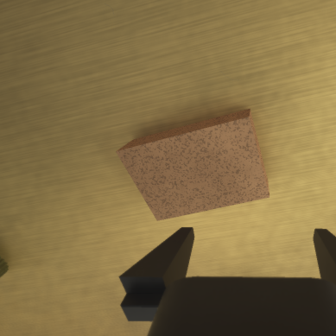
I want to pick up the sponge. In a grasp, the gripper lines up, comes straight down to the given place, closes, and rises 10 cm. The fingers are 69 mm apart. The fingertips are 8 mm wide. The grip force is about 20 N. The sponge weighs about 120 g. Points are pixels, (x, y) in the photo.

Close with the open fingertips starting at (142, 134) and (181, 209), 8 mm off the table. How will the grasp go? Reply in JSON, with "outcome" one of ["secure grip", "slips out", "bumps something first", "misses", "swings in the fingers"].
{"outcome": "secure grip"}
